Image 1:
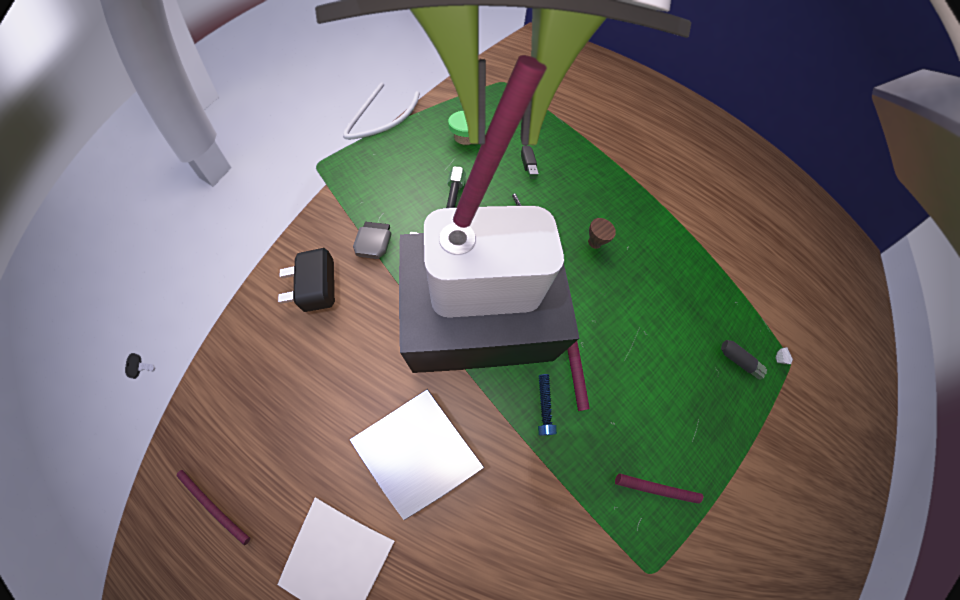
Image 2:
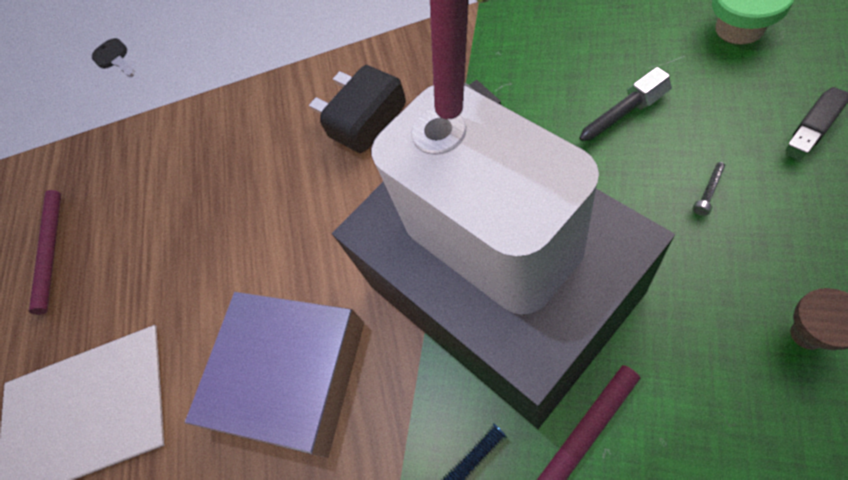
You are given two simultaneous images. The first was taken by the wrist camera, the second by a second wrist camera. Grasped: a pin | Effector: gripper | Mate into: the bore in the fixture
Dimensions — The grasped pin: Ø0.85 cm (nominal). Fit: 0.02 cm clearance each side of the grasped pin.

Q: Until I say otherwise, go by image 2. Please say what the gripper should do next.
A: Tilt the pin's rear end 7° to the left and 11° away from the viewer, pivoting on its tip. Move the pin 4.6 mm to the left and 0.8 mm toward the viewer. Then guide it straight in.
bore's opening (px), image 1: [457, 237]
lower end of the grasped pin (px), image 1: [462, 220]
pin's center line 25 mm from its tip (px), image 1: [477, 184]
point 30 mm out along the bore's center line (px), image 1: [458, 194]
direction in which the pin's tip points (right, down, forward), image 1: [-0.28, 0.38, 0.88]
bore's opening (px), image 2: [438, 128]
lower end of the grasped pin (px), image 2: [448, 106]
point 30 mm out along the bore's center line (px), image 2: [418, 54]
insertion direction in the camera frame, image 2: [0.20, 0.44, 0.87]
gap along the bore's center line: 7.4 mm
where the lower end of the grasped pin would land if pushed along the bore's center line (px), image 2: [452, 123]
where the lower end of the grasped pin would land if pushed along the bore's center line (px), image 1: [461, 229]
